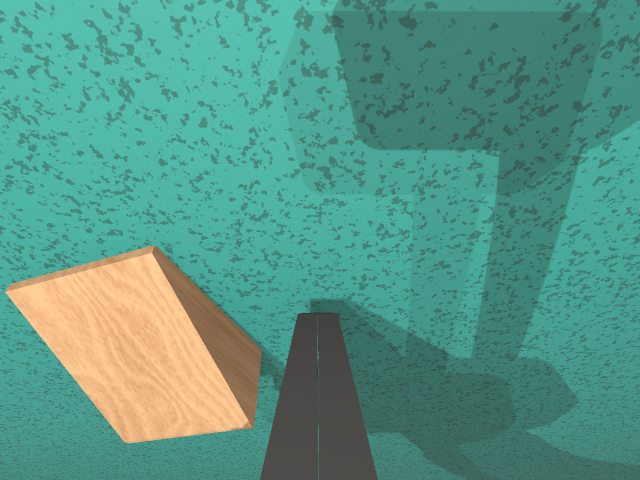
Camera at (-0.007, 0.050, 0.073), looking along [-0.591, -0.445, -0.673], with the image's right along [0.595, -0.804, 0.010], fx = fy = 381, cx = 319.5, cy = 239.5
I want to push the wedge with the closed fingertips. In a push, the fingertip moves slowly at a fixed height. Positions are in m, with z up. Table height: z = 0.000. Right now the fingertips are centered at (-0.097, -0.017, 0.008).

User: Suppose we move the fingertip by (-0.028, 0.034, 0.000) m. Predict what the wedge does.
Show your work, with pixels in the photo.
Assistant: The push goes from (317, 323) to (186, 328).
In the photo, it goes mostly left.
The center of mass is at (160, 358). Projected to the push's height, it's at (162, 353).
The push's line passes above the center of mass.
Pushing left, above the center of mass, turns it counterclockwise.
Answer: It slides, and turns counterclockwise by about 15° (seen from above).

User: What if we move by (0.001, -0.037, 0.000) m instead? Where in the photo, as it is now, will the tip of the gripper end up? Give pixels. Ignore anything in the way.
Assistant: (400, 351)

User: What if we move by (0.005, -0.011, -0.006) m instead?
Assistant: (352, 311)

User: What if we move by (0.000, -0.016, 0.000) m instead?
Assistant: (353, 336)

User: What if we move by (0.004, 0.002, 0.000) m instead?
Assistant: (320, 316)
